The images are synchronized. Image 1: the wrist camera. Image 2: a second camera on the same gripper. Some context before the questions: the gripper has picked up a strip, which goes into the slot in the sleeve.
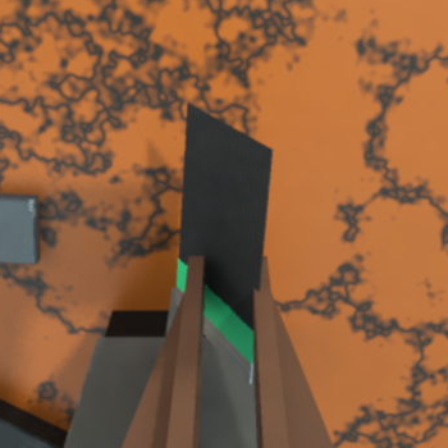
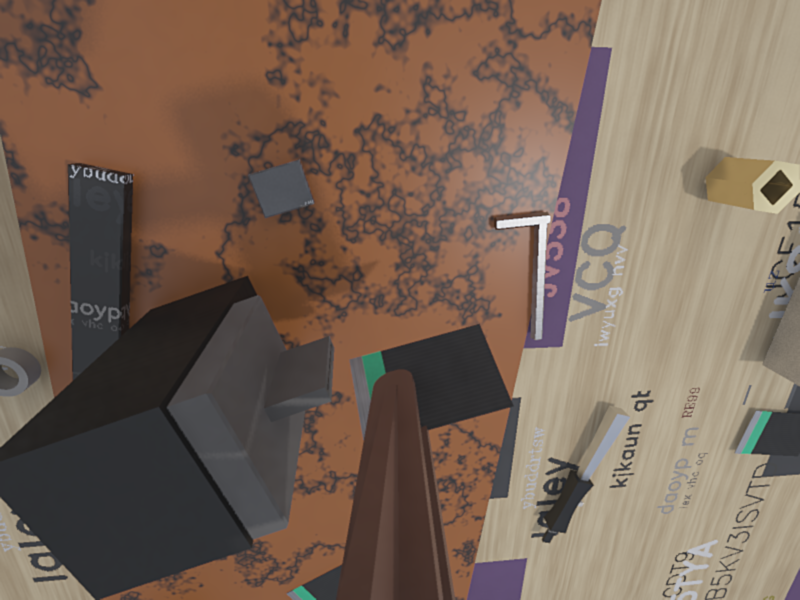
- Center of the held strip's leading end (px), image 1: [210, 339]
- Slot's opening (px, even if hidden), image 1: [178, 327]
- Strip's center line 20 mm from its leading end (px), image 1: [217, 242]
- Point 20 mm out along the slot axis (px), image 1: [176, 239]
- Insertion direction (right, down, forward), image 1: [0.00, 0.96, 0.29]
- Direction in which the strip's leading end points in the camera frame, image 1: [-0.07, 0.96, 0.29]
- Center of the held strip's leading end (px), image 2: [356, 400]
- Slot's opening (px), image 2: [330, 365]
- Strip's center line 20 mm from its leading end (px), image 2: [423, 382]
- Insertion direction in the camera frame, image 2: [-0.94, 0.33, 0.01]
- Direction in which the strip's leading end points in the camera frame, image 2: [-0.96, 0.27, -0.01]
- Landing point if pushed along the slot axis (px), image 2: [337, 407]
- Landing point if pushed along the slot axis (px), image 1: [210, 367]

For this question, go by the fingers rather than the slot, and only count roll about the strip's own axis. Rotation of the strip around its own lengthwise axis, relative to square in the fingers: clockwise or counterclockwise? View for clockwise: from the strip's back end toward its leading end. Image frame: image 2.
Counterclockwise

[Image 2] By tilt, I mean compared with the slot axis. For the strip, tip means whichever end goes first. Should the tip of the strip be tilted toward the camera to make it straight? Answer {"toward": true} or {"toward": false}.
{"toward": false}

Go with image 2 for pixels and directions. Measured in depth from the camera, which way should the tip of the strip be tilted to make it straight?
Away from the camera

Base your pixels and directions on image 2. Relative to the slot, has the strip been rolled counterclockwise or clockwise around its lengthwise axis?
Counterclockwise

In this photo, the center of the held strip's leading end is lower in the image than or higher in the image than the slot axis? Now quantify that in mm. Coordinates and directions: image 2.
Lower, 13 mm

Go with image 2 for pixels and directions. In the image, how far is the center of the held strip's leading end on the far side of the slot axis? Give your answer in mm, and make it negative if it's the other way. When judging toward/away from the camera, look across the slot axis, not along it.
-8

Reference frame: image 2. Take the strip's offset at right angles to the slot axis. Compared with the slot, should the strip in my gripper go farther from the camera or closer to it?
It should go farther from the camera.

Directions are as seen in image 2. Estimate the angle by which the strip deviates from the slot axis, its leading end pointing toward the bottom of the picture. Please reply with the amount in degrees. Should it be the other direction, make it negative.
-3

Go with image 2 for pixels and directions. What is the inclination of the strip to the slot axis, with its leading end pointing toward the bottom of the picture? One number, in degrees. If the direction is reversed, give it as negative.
-3

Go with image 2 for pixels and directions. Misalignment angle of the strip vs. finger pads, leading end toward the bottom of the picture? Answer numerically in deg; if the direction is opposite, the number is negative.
-4

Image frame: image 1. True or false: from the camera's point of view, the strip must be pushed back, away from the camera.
True

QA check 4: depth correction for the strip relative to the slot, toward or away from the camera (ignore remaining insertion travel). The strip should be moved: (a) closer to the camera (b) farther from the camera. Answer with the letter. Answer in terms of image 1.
b
